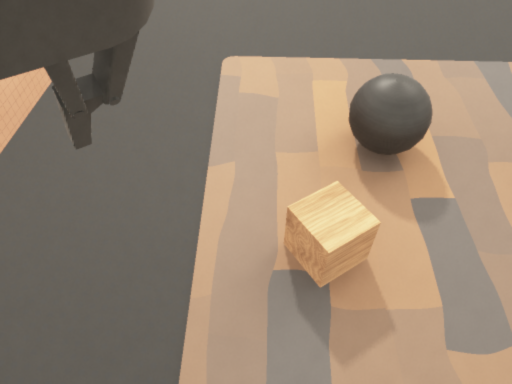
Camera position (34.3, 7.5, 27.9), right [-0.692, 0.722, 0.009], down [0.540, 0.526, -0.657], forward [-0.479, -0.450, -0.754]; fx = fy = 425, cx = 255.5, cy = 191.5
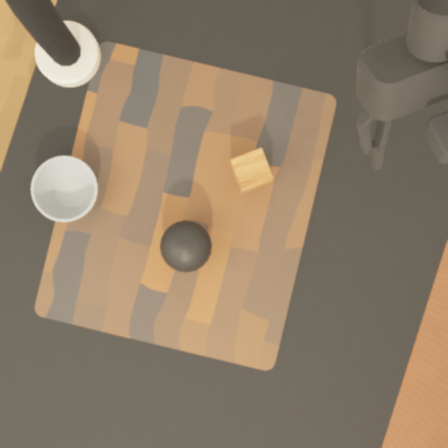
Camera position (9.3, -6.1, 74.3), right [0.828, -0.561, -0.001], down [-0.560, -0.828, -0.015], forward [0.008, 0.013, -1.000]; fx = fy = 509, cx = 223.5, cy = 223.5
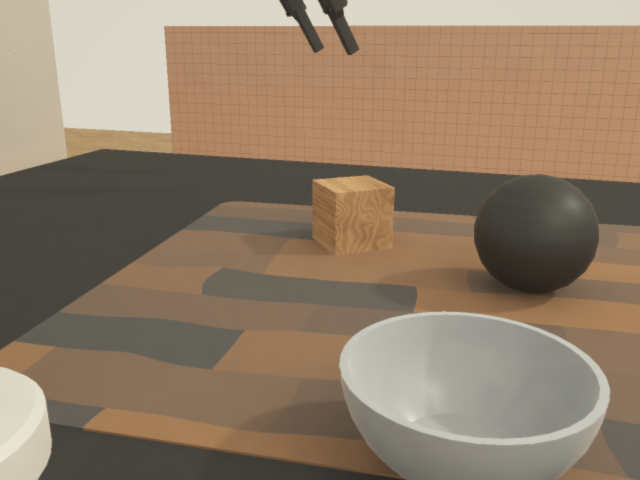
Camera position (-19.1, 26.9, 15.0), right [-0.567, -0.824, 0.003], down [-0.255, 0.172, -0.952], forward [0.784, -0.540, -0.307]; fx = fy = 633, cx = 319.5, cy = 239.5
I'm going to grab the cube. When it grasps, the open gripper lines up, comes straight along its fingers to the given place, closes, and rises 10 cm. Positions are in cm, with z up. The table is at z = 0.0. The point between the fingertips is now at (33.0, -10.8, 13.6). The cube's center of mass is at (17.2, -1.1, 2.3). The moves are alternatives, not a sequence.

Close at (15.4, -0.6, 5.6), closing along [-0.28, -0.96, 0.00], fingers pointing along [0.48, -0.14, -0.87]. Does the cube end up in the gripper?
No.

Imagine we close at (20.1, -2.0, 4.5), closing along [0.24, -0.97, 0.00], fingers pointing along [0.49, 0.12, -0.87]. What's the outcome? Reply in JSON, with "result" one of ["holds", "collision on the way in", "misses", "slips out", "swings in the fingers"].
{"result": "slips out"}

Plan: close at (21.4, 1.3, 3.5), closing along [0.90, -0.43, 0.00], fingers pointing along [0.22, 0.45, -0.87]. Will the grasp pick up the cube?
No.

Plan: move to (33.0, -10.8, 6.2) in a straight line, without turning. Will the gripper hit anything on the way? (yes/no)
no

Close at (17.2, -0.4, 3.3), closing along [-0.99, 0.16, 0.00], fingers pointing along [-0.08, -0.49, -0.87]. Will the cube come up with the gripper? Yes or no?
Yes

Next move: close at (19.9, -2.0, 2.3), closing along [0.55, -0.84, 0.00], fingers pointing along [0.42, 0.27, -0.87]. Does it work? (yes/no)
no

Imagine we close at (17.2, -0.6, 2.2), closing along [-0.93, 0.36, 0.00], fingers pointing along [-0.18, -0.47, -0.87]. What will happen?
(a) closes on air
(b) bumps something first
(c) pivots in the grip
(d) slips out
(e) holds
e

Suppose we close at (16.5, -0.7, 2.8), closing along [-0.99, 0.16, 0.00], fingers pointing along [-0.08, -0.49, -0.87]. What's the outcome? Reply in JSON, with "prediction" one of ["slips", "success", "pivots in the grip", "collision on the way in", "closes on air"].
{"prediction": "success"}

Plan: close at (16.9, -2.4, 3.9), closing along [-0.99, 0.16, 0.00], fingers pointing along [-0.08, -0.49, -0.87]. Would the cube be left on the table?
No.

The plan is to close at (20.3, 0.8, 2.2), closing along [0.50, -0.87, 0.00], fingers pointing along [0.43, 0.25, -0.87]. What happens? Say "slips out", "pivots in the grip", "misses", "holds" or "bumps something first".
slips out

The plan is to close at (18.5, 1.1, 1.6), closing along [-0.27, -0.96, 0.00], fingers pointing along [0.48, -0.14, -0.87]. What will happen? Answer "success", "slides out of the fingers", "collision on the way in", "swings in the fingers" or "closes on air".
collision on the way in

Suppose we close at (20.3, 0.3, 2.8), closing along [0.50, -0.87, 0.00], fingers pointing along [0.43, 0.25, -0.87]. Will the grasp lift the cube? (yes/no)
no

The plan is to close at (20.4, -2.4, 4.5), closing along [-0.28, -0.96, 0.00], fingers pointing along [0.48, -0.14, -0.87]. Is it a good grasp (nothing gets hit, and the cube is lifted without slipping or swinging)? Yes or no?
No
